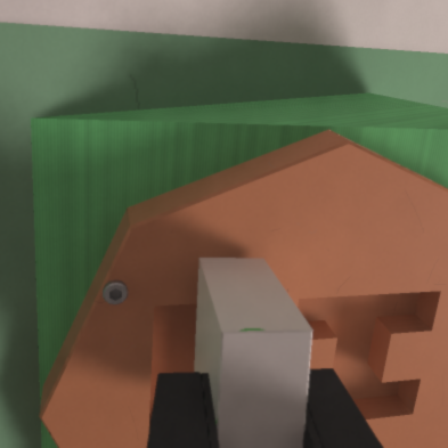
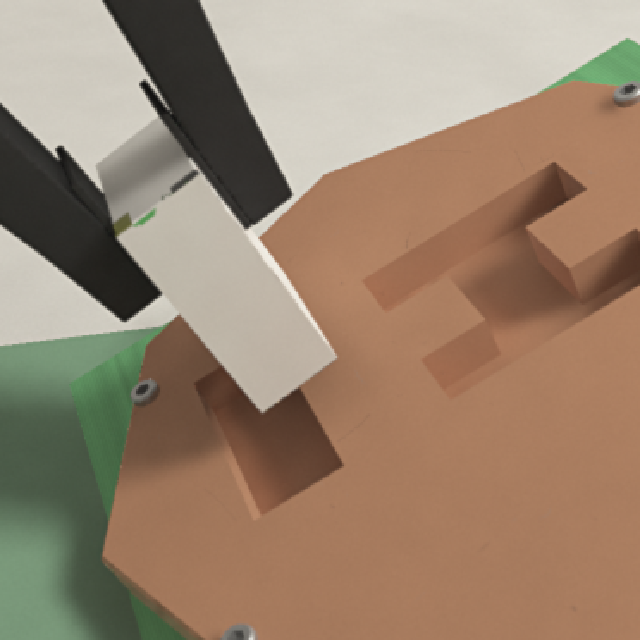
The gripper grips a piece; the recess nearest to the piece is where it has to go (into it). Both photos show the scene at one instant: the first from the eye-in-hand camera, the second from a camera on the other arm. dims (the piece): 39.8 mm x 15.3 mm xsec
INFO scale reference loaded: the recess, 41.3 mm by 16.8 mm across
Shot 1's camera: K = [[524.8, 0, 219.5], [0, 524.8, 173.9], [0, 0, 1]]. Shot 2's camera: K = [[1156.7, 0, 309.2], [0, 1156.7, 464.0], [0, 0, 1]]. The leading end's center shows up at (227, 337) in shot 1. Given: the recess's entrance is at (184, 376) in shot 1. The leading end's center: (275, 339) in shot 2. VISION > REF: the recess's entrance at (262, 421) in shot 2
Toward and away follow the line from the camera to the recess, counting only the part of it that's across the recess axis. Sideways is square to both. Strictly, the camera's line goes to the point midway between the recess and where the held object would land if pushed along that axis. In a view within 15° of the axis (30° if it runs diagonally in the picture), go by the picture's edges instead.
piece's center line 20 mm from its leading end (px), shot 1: (241, 382)
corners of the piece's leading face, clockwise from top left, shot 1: (199, 257), (263, 257), (253, 412), (192, 414)
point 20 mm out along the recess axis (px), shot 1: (199, 438)
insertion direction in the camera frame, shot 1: [-0.22, -0.31, 0.92]
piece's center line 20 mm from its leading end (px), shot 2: (208, 254)
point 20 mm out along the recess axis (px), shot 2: (206, 339)
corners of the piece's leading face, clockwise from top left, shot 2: (221, 322), (285, 275), (338, 358), (262, 413)
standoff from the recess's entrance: 4 mm
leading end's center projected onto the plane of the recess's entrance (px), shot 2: (284, 354)
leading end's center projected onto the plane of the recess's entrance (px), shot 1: (223, 327)
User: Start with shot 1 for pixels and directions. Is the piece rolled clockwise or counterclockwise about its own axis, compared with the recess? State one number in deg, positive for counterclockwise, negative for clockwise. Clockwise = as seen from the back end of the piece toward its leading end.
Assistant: 0
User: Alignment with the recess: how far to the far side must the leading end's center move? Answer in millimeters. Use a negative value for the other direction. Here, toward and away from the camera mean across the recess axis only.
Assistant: 10
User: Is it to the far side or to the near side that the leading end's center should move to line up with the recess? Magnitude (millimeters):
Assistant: far side, 10 mm
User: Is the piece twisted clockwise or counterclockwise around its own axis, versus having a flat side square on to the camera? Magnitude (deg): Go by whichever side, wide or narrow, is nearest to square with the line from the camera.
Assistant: clockwise, 19 degrees
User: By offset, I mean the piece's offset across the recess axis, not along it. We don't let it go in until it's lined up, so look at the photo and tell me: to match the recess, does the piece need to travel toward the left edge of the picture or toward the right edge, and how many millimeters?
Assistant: Toward the left edge, 13 mm
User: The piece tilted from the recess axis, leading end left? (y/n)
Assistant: no
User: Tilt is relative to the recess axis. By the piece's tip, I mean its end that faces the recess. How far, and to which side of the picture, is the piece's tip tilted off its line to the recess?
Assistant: 2° to the right
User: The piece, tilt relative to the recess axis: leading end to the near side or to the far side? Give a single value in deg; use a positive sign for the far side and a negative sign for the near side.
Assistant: 10
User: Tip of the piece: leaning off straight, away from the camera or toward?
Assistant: Away
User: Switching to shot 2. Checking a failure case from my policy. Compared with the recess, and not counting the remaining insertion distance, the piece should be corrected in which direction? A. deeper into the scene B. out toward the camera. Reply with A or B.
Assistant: B
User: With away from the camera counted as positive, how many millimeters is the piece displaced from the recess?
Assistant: 13 mm
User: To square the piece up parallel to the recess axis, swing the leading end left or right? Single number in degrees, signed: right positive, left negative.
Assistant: -5
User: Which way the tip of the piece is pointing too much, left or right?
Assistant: It points too much to the right.
